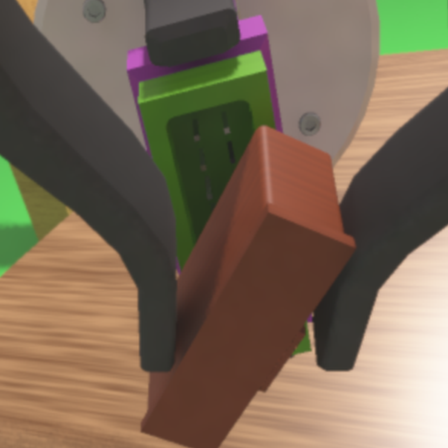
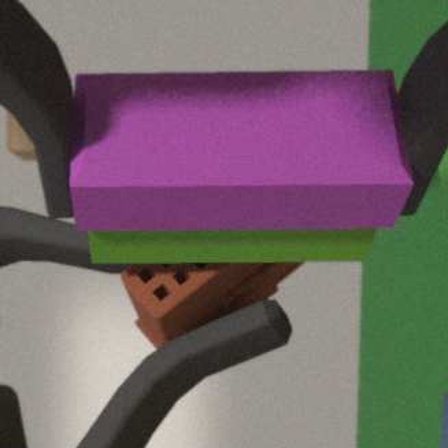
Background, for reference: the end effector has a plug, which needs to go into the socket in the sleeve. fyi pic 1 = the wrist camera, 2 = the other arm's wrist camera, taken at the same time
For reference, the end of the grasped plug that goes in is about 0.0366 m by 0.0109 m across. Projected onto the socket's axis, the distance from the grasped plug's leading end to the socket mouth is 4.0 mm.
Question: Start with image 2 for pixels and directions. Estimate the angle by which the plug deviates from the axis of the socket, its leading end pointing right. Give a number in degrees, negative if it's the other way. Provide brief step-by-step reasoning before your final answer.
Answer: Leading end at (222, 230)
20 mm back along its center line: (231, 281)
If it were straight, that would be at (214, 289)
The difference has a component of 15.5 px right
At about 5.31 px/mm, that's 15.5 / 5.31 = 2.9 mm
Its back end leans asin(2.9 / 20) = 8° that way, so its leading end points left
So: -8
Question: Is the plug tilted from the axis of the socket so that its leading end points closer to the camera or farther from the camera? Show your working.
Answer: Leading end at (222, 230)
20 mm back along its center line: (231, 281)
If it were straight, that would be at (214, 289)
The difference has a component of 9.2 px farther from the camera
At about 4.59 px/mm, that's 9.2 / 4.59 = 2.0 mm
Its back end leans asin(2.0 / 20) = 6° that way, so its leading end points closer to the camera
So: Closer
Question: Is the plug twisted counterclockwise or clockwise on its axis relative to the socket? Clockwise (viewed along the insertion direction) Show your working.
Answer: Across its leading end, its midline runs from (136, 297) to (306, 164)
Matched to the socket, that would run from (115, 240) to (334, 219)
So it's rolled about 37° clockwise
So: Clockwise
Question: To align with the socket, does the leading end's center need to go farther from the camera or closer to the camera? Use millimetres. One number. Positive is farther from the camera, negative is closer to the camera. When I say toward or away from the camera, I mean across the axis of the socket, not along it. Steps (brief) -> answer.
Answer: Image 2: leading end at (222, 230), socket at (224, 217)
Image 1: leading end at (233, 250), socket at (233, 238)
Let g be the gap along the axis, d the offset away from image 2's camera, and s the offset to the right in image 2
s ≈ -0.1 mm
In image 2 it looks 2.2 mm out along the axis: 0.57 g - 0.82 d = 2.2
In image 1 it looks -0.1 mm across the axis (right is positive): -0.98 d + 0.2 s = -0.1
Solving: g = 4.0 mm, d = 0.1 mm
So: -0.1
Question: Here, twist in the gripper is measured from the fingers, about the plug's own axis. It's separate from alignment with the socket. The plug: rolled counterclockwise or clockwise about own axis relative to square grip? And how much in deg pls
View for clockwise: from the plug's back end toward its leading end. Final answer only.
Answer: Clockwise, 23°
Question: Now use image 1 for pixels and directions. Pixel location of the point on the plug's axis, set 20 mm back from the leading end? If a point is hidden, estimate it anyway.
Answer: (237, 341)
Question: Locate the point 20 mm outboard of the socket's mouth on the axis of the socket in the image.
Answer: (243, 303)
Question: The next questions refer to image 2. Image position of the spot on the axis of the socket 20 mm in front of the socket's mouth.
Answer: (216, 279)
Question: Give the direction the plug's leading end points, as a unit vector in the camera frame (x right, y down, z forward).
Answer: [-0.18, -0.38, -0.91]
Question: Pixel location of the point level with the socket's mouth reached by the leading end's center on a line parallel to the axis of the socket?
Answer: (224, 216)
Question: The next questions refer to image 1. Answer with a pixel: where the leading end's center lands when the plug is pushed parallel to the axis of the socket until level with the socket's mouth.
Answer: (232, 238)
